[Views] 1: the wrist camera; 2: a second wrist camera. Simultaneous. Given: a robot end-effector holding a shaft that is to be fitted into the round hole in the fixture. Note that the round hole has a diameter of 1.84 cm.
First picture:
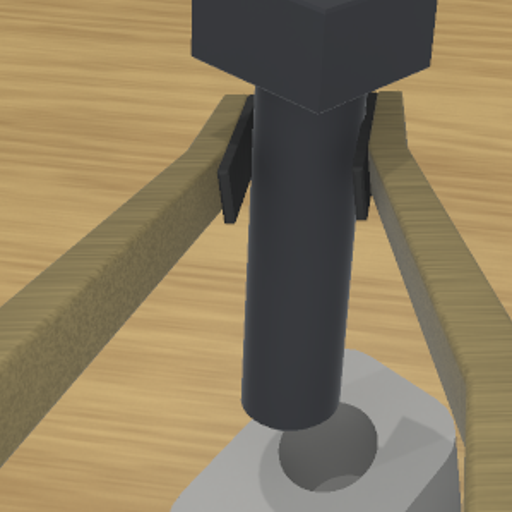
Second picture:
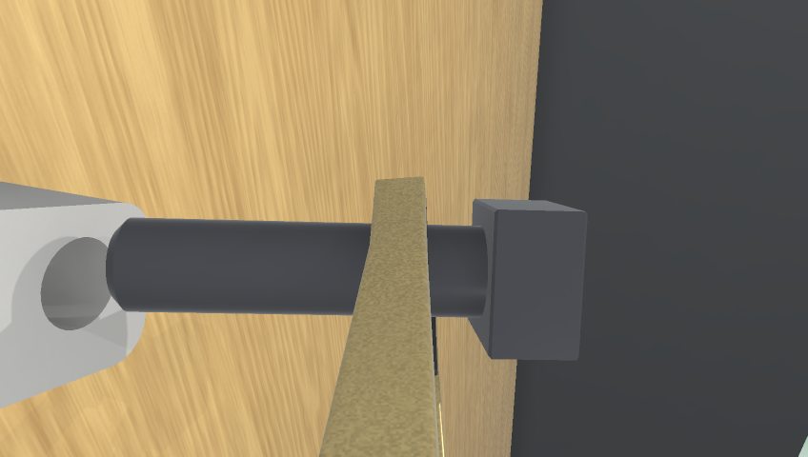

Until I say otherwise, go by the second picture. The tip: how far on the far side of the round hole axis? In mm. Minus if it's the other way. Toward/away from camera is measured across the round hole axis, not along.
-3.5
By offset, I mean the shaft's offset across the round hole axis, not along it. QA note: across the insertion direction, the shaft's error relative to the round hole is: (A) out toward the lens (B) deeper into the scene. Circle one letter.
A
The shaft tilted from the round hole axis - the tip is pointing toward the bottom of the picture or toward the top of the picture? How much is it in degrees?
11° down
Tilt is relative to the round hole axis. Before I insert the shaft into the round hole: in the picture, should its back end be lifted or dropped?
Dropped
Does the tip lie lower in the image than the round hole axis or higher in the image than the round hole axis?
higher
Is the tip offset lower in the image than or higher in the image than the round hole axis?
higher
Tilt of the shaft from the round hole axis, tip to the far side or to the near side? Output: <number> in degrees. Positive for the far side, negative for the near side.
-19
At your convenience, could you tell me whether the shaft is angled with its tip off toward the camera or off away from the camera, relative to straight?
Toward
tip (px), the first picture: (290, 406)
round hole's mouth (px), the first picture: (328, 445)
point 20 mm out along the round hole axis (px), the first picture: (314, 388)
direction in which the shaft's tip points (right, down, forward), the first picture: [-0.13, 0.90, 0.42]
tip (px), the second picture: (120, 264)
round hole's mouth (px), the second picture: (80, 283)
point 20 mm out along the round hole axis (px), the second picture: (166, 302)
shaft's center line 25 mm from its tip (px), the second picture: (256, 267)
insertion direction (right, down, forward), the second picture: [-0.94, -0.15, 0.30]
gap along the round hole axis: 10.7 mm
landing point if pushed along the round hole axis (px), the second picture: (75, 254)
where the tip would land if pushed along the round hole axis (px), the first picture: (298, 436)
